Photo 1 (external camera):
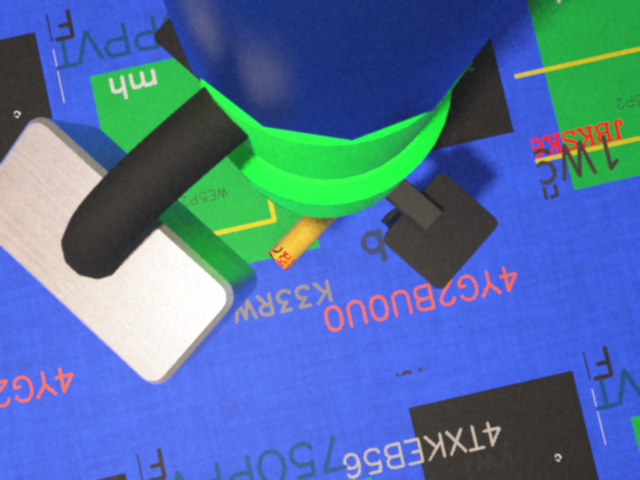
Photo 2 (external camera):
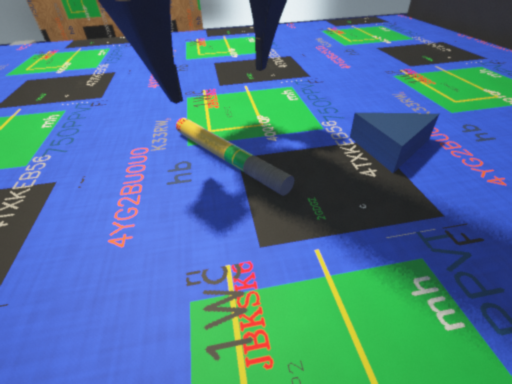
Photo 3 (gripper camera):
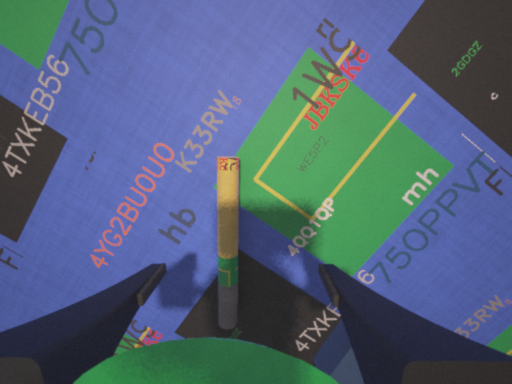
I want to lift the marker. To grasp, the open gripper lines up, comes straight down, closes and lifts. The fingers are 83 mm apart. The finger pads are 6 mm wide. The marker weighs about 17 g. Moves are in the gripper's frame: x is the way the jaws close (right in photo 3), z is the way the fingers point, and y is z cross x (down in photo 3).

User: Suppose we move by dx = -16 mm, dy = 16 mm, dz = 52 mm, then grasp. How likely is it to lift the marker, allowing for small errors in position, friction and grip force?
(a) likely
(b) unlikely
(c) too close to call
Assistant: a

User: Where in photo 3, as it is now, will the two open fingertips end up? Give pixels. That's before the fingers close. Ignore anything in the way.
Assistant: [175, 248] and [280, 248]
